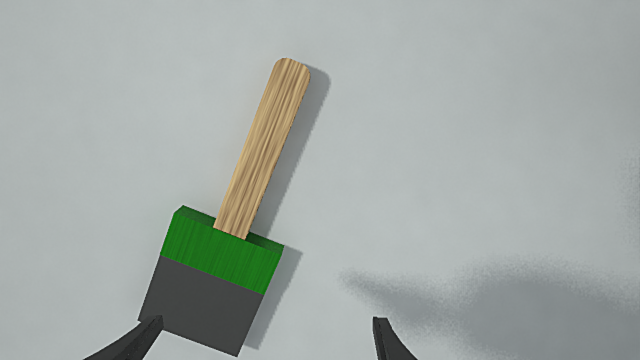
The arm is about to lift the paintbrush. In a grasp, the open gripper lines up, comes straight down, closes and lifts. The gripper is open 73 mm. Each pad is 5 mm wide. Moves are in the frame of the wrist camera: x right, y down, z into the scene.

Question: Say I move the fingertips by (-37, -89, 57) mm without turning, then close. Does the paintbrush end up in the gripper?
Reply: No
